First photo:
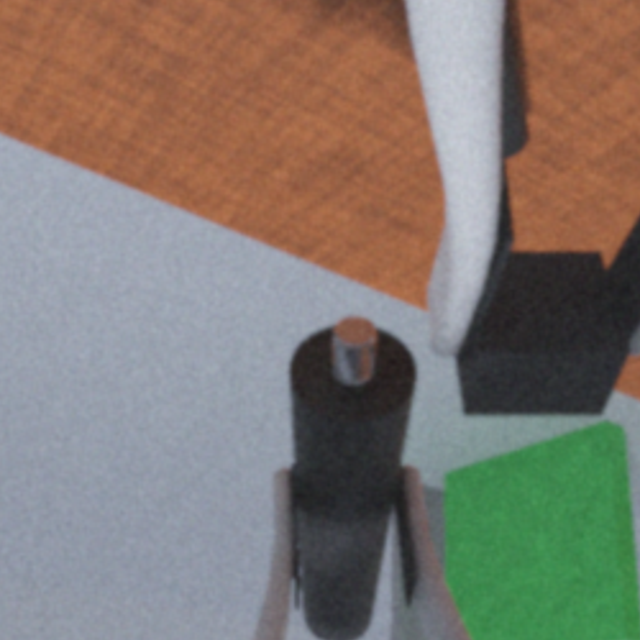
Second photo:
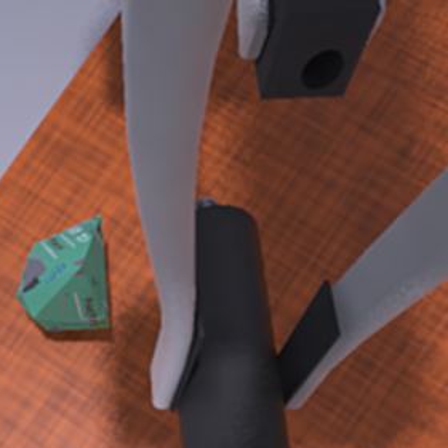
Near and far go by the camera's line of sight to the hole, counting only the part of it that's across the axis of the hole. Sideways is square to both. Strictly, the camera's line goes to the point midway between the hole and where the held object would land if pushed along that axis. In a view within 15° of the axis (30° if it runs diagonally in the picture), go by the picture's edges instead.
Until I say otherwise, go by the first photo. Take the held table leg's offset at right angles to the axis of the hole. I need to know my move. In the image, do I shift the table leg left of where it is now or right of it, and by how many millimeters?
Right of it, 28.8 mm
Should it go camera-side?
Yes.
